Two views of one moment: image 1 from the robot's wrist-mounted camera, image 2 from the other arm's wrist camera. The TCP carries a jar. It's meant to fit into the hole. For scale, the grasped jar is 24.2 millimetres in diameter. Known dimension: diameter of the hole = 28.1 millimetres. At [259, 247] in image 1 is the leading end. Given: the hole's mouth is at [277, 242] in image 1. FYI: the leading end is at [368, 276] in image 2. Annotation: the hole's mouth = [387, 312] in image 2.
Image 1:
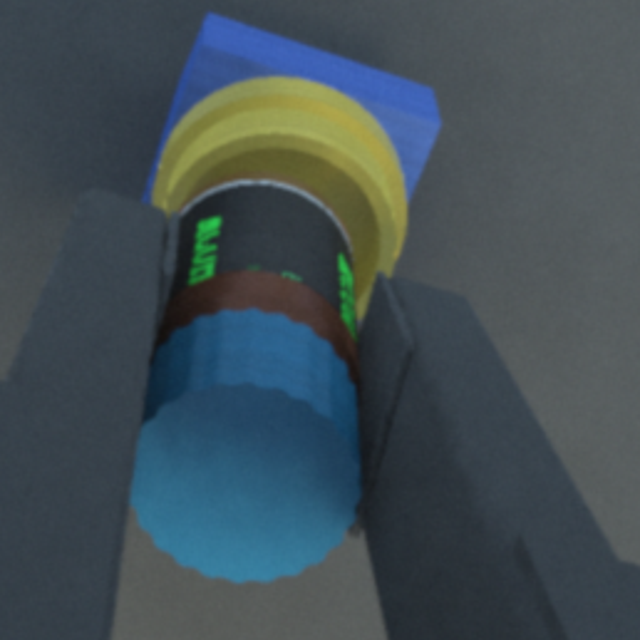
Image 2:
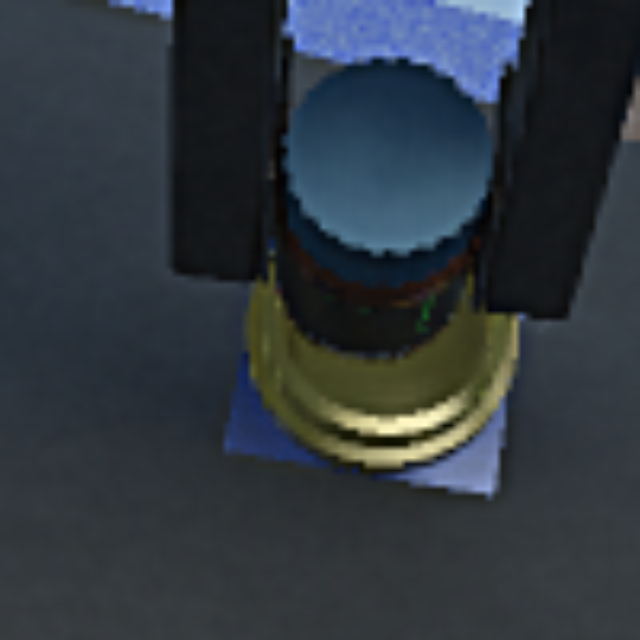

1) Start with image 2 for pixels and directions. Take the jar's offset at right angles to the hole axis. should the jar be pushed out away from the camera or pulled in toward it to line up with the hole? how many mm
pulled in toward the camera, 2 mm
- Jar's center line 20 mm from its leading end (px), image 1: [252, 340]
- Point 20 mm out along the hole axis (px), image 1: [273, 329]
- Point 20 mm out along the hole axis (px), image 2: [397, 264]
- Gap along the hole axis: 7 mm
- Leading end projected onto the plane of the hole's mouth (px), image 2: [365, 292]
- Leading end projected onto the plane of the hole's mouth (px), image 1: [260, 220]
